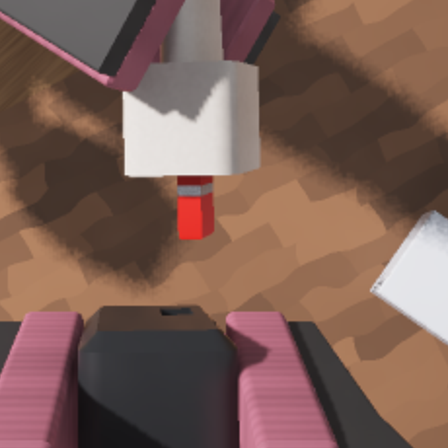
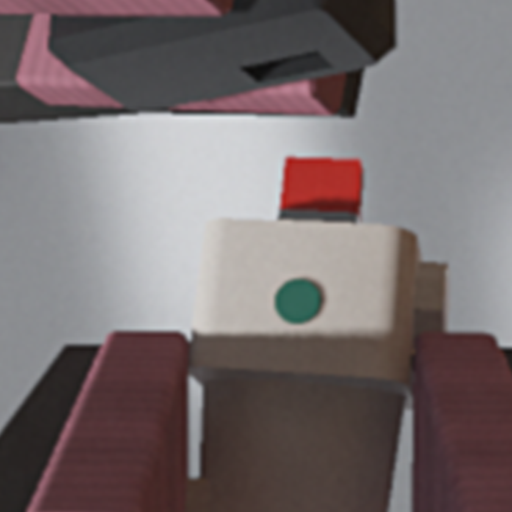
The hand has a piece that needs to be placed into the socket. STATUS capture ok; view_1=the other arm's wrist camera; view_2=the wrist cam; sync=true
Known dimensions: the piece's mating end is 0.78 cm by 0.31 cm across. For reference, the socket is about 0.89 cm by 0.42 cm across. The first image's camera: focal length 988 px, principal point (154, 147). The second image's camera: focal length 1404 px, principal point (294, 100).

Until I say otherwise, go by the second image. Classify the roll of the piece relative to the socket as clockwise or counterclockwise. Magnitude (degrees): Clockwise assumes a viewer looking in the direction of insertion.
clockwise, 18°

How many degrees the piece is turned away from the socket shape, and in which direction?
18° clockwise

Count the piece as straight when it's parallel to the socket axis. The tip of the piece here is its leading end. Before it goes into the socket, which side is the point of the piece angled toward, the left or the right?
It's angled toward the right.

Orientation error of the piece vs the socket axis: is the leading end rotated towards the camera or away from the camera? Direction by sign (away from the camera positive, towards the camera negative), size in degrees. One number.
-1

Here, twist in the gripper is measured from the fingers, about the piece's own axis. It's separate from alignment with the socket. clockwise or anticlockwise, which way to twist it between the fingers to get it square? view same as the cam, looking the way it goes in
clockwise

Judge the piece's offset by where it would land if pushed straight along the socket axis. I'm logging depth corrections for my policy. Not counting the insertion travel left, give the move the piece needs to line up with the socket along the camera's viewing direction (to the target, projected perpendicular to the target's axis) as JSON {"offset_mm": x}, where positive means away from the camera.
{"offset_mm": -2}

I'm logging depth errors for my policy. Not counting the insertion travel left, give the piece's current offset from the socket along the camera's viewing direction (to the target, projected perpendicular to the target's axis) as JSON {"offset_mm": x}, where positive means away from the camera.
{"offset_mm": 2}
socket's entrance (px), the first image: (176, 311)
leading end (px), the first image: (197, 235)
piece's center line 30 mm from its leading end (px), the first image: (192, 14)
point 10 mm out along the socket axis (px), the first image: (175, 235)
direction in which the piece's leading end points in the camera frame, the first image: [0.02, 1.00, 0.03]
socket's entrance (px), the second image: (286, 67)
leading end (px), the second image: (324, 162)
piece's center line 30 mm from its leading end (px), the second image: (295, 465)
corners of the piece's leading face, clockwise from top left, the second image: (284, 155), (361, 158), (365, 169), (288, 166)
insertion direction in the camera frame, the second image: [0.01, -0.91, 0.41]
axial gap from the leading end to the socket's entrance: 0.010 m
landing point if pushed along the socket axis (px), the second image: (324, 73)
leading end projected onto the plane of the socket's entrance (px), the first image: (197, 309)
